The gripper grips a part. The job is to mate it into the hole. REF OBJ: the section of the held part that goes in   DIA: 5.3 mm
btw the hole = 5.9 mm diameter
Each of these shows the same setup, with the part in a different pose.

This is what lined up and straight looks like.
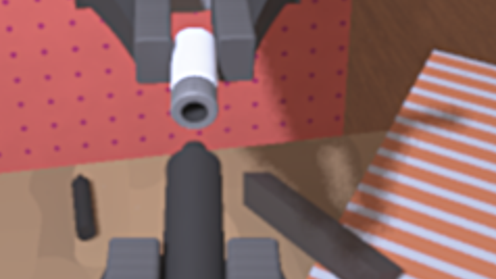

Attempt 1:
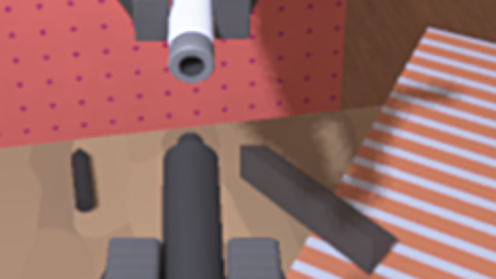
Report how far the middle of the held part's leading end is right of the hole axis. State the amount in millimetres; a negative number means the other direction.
-0.2

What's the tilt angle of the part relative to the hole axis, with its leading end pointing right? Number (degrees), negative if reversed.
-1

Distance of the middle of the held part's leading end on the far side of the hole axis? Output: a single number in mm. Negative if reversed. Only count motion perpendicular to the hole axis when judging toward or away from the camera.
2.5

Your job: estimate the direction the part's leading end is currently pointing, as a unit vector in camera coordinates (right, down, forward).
[-0.02, -0.55, 0.83]

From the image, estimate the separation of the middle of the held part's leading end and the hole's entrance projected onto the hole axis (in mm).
20.1 mm

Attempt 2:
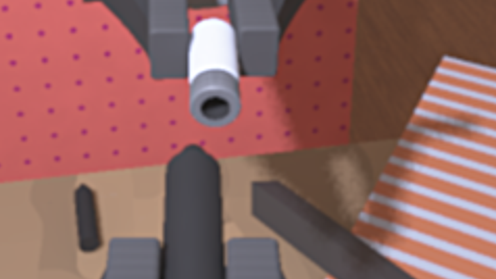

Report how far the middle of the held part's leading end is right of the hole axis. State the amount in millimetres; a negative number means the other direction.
-4.4

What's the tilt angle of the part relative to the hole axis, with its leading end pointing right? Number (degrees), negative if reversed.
0

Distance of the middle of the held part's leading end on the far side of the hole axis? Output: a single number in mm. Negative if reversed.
10.5

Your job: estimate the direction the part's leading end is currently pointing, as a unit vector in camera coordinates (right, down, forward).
[0.00, -0.45, 0.90]

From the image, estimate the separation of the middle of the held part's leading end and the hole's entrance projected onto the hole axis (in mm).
0.8 mm

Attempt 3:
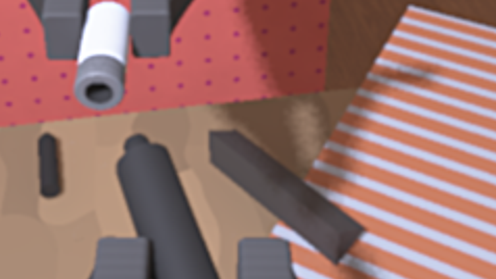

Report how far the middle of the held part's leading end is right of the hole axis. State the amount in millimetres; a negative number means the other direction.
8.2

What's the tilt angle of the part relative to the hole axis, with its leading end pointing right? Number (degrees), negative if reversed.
-20

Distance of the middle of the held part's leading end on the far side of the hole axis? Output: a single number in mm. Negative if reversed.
3.9

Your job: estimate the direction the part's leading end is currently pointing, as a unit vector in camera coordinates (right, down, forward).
[-0.32, -0.55, 0.77]

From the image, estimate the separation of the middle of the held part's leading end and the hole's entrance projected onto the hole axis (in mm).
8.4 mm

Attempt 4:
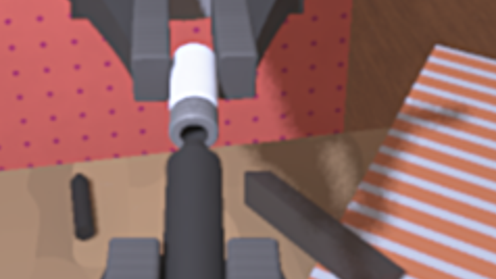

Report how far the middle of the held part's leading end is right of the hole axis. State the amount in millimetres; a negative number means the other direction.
0.1

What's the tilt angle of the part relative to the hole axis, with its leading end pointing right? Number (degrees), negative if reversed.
0

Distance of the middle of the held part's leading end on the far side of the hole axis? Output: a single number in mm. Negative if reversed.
-0.2

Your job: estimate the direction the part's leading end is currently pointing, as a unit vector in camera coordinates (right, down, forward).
[0.01, -0.50, 0.87]

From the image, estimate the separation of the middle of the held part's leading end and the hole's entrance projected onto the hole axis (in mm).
3.7 mm

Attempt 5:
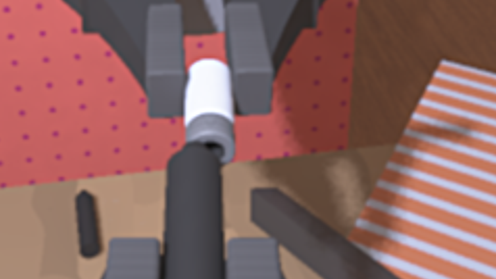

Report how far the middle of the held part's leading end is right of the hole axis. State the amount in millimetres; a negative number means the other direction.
-3.2

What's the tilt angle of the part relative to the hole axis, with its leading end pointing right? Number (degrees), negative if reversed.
0

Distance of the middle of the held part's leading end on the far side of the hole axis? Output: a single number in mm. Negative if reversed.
-0.9

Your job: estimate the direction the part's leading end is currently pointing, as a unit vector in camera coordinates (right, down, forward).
[0.01, -0.48, 0.88]

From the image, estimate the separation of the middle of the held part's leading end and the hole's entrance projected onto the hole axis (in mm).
0.1 mm

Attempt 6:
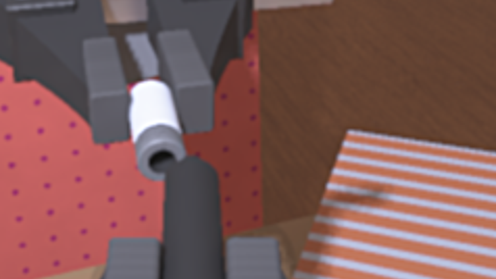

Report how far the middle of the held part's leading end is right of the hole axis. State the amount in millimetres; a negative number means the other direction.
5.5

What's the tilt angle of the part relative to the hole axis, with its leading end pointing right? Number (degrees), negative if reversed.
8

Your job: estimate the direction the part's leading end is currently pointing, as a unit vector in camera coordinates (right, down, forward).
[-0.01, -0.35, 0.94]

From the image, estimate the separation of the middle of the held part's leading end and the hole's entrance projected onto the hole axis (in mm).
2.0 mm

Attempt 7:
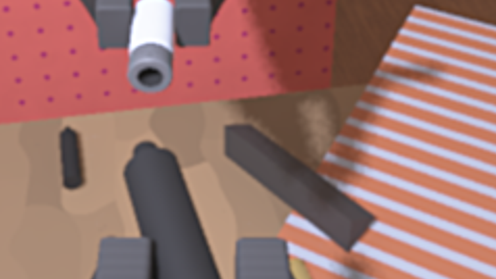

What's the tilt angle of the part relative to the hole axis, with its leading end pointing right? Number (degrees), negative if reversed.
-16

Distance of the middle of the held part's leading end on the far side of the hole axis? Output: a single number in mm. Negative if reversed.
-2.5

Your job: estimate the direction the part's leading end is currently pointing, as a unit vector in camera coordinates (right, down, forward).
[-0.28, -0.49, 0.83]

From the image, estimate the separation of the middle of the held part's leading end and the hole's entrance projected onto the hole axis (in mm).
23.9 mm
